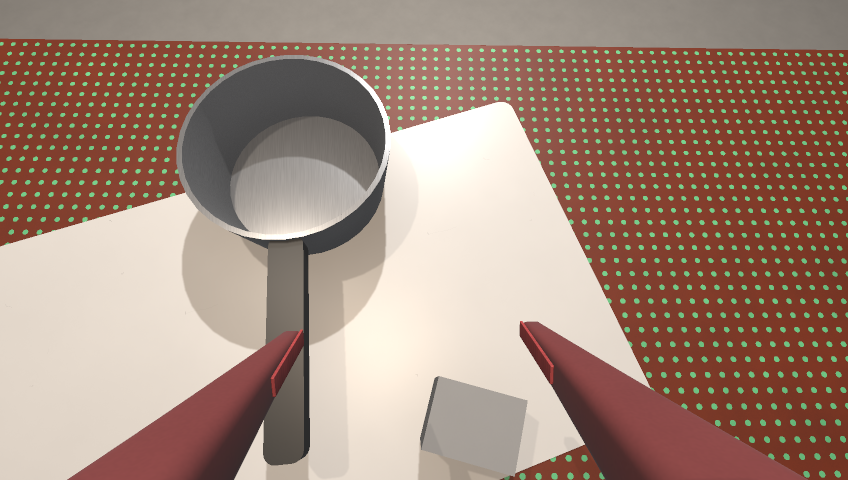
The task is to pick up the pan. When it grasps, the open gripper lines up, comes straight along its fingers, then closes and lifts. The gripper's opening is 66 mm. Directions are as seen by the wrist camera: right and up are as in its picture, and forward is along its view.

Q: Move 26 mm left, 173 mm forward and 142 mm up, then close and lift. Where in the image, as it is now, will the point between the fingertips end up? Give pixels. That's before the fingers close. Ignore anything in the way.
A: (383, 79)

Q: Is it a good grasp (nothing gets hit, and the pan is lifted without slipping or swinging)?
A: No.

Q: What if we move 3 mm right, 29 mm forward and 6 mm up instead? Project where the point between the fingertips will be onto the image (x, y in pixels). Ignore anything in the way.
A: (423, 300)

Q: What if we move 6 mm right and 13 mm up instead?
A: (432, 288)
